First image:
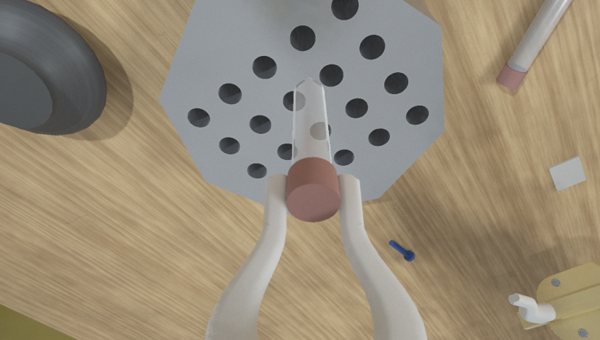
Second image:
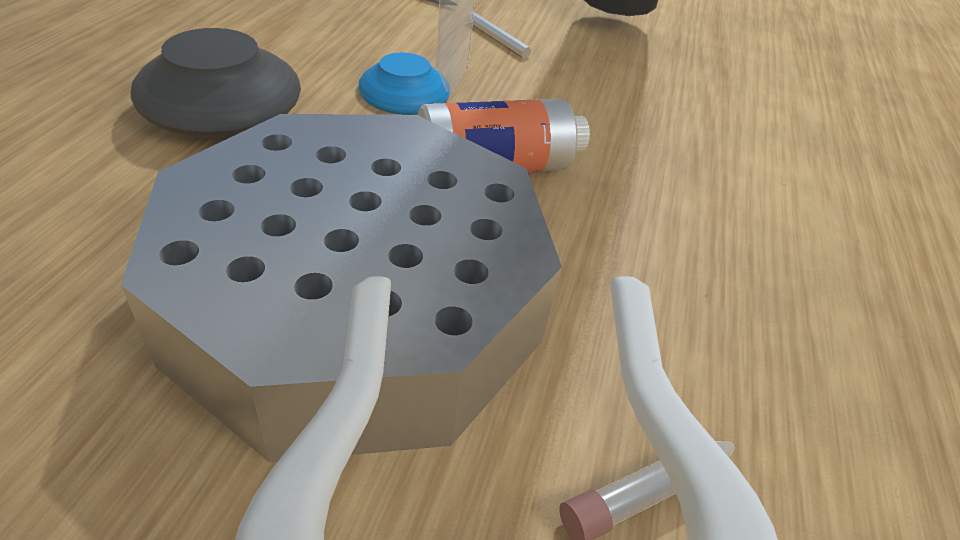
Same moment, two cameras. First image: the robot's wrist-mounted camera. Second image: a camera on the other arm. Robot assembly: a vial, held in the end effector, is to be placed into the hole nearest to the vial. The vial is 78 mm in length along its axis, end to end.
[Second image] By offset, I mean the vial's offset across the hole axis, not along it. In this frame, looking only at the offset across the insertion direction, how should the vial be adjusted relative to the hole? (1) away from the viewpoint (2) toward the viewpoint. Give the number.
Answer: 1
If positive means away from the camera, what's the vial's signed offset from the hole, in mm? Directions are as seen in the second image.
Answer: -3 mm
